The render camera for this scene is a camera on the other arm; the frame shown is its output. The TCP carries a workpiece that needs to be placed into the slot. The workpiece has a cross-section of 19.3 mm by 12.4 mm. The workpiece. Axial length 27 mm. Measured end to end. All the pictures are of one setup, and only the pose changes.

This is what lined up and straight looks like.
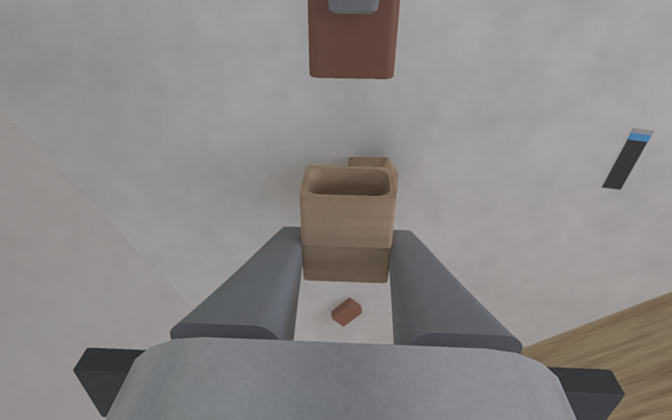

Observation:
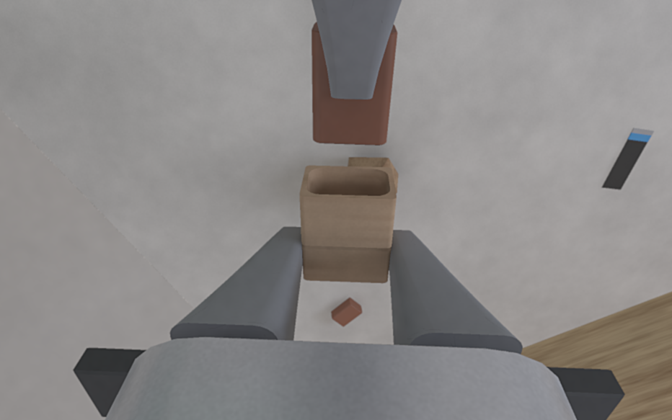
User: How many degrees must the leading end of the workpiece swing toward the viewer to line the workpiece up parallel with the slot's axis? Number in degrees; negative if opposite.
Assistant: 2

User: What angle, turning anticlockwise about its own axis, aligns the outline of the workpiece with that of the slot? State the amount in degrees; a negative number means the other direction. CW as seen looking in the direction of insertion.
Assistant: 0

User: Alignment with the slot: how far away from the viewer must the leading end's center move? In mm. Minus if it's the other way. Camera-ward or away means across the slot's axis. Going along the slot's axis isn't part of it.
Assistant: -4.3

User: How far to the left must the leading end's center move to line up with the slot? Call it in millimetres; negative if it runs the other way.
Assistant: 0.0
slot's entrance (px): (348, 181)
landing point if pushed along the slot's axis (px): (348, 173)

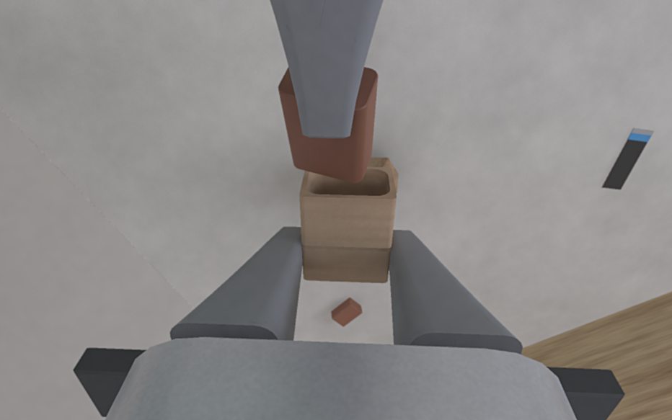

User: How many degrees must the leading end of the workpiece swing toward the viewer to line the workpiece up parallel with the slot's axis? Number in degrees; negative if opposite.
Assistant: 29

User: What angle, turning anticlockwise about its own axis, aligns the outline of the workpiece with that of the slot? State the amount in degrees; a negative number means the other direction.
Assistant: 16

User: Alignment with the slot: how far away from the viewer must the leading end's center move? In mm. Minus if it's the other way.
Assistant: 0.2

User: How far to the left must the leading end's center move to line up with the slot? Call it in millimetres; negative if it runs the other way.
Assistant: -4.3
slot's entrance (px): (348, 181)
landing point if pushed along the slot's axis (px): (332, 181)

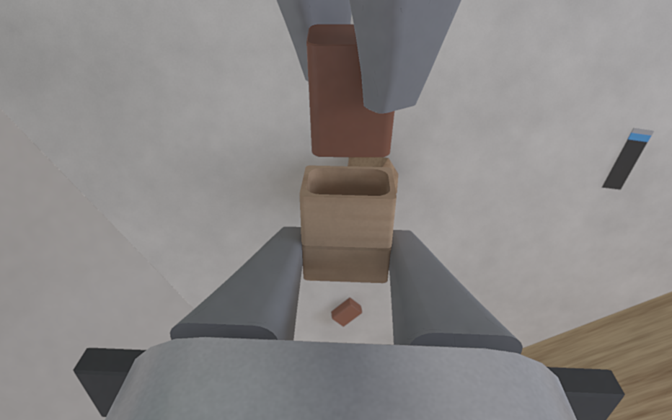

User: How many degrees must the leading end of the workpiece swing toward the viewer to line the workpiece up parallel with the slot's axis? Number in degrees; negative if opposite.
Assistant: 10

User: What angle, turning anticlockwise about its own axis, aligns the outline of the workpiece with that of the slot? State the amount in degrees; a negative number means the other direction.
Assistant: -2

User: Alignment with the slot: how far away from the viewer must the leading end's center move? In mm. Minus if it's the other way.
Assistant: 3.3

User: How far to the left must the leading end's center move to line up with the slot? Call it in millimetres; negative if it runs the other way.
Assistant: 0.3
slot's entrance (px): (348, 181)
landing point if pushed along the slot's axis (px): (349, 186)

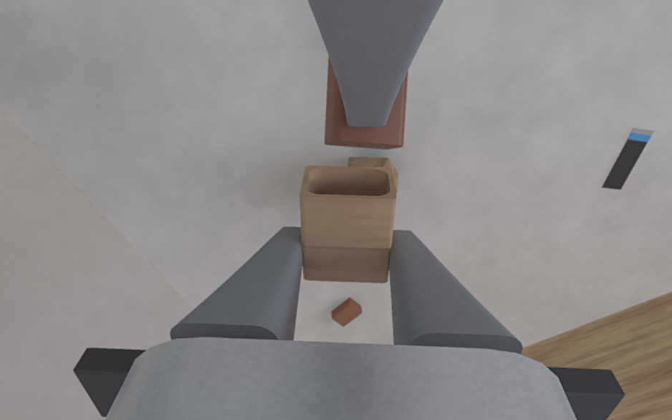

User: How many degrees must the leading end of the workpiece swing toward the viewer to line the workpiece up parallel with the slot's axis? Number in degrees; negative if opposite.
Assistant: -29

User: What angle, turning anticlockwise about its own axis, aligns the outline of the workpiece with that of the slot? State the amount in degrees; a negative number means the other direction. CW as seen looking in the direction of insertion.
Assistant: -17

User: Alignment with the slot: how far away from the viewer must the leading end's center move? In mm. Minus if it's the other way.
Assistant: -1.5

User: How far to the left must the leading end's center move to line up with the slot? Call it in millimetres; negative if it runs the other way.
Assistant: 3.6
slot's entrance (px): (348, 181)
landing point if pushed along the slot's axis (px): (361, 178)

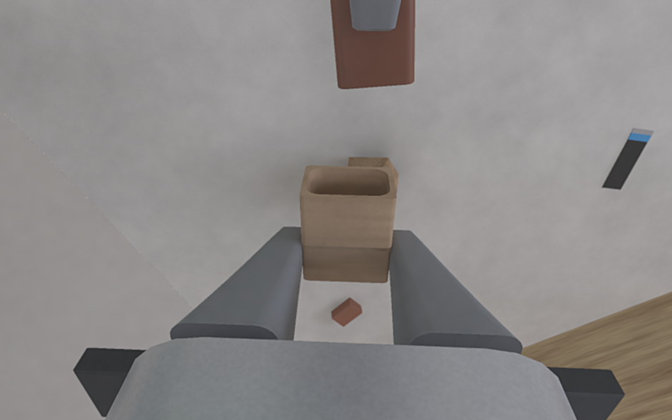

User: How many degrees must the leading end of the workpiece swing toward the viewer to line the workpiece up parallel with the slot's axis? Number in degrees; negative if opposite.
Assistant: 0

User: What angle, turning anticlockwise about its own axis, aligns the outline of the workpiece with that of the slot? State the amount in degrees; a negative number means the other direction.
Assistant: 2

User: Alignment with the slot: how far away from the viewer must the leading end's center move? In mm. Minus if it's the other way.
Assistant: -9.2

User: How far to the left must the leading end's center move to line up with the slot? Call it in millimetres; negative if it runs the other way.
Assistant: 6.1
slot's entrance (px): (348, 181)
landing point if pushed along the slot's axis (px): (370, 167)

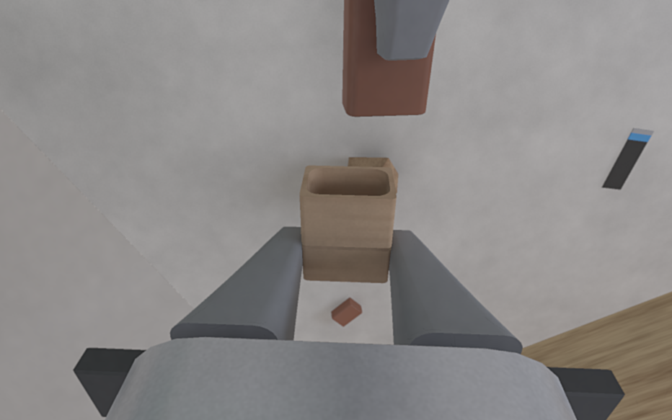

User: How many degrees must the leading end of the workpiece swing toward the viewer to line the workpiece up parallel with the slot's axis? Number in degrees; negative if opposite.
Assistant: 0

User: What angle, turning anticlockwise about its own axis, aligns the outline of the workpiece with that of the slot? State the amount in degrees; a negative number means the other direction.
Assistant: -9

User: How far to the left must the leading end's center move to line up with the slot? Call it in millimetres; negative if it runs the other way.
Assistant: 8.0
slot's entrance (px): (348, 181)
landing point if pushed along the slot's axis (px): (377, 182)

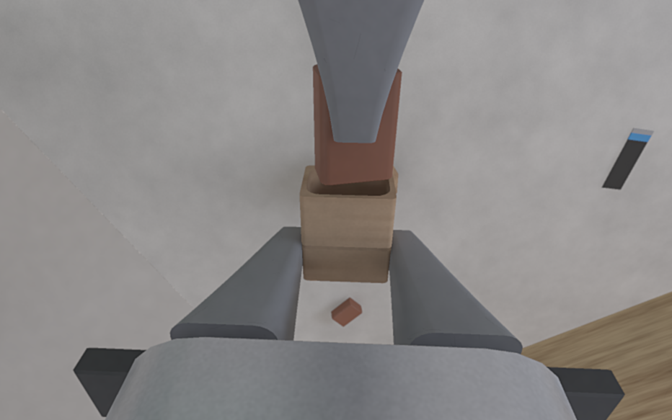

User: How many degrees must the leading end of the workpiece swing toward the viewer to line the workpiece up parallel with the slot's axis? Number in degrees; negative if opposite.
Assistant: 0

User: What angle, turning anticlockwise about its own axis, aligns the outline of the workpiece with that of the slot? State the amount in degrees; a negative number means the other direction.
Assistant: -14

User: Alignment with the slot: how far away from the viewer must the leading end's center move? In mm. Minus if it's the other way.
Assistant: 1.7

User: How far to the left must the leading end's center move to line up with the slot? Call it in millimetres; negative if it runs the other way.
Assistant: 1.2
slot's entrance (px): (348, 181)
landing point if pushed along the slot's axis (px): (352, 184)
